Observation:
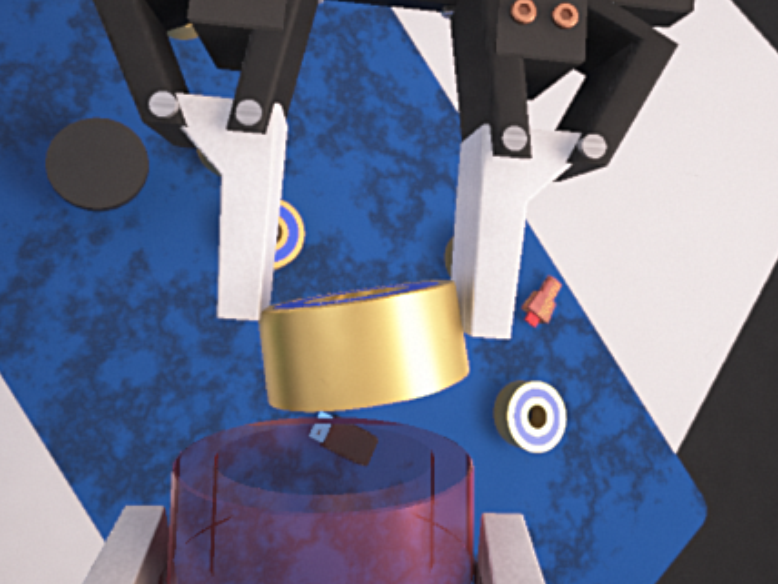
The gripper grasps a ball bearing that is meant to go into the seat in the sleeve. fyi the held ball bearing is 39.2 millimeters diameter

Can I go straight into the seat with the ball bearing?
Not yet. Tilt the ball bearing's tail end 9° right, pivoting on its leading end. Move the ball bearing 8 mm left and 5 mm closer to the camera. Then slide it straight in.
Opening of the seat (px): (325, 453)
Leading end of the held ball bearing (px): (369, 382)
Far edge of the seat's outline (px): (329, 424)
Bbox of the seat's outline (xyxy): [215, 424, 434, 495]
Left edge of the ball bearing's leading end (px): (269, 398)
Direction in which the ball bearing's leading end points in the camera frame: [0.14, 0.98, -0.10]
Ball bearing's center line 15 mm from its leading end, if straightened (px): (370, 304)
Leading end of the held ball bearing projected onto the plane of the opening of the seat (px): (368, 446)
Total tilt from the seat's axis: 9°
